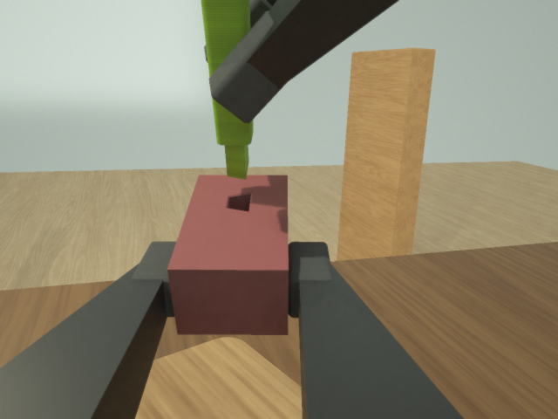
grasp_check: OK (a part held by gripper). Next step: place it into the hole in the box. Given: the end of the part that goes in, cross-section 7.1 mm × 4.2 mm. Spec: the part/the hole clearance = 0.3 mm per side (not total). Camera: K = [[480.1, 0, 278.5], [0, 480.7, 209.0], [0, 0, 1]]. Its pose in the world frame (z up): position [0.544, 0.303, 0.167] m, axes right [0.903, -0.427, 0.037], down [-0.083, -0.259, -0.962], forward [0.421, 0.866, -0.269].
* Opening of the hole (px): [239, 201]
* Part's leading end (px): [238, 171]
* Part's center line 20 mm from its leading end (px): [231, 83]
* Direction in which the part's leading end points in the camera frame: [0.01, 0.80, 0.60]
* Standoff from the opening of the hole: 5 mm
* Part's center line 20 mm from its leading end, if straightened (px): [233, 80]
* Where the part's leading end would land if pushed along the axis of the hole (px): [239, 193]
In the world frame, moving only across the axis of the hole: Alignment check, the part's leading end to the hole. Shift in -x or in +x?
-x
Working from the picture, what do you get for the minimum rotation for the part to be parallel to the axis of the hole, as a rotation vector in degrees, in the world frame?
[-5, 2, 0]
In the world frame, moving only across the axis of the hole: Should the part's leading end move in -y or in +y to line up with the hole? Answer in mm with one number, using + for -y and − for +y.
3
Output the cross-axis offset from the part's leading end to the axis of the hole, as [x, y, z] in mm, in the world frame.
[-1.3, -3.4, -1.0]
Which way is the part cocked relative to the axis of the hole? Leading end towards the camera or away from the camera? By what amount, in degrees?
5° away
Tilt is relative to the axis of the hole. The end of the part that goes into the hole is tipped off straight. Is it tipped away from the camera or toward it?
away
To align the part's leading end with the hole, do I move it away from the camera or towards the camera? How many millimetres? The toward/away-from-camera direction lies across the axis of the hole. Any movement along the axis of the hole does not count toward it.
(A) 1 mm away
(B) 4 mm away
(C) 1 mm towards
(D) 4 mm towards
D
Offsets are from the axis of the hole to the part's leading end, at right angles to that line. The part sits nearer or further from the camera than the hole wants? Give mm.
Further, 4 mm.
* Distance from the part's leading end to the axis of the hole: 4 mm
